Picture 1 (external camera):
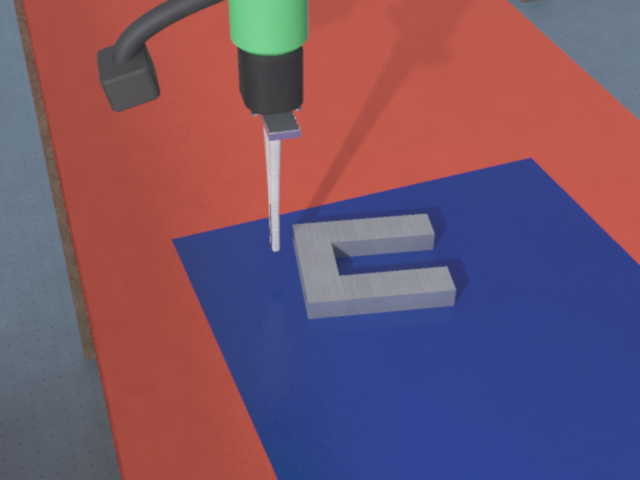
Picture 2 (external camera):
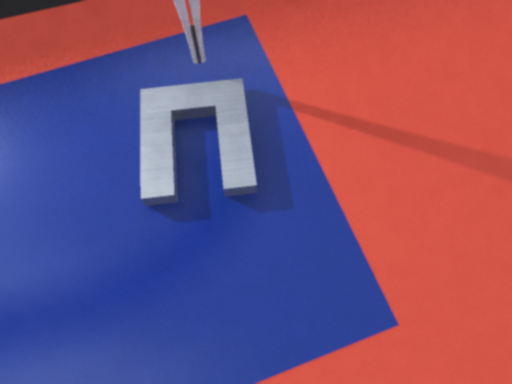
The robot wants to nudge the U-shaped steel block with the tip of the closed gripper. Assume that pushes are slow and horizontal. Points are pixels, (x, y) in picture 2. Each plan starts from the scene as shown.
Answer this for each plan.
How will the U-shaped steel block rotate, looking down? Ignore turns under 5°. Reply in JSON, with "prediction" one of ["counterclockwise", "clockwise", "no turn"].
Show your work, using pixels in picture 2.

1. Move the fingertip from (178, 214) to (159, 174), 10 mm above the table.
Center of mass: (195, 132)
Looking along the push, its line passes 44 mm left of the center of mass.
Pushing on the left turns it clockwise.
Answer: {"prediction": "clockwise"}

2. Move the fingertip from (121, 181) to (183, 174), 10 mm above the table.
Center of mass: (195, 132)
Looking along the push, its line passes 40 mm right of the center of mass.
Pushing on the right turns it counterclockwise.
Answer: {"prediction": "counterclockwise"}

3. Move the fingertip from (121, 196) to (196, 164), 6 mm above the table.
Center of mass: (195, 132)
Looking along the push, its line passes 28 mm right of the center of mass.
Pushing on the right turns it counterclockwise.
Answer: {"prediction": "counterclockwise"}
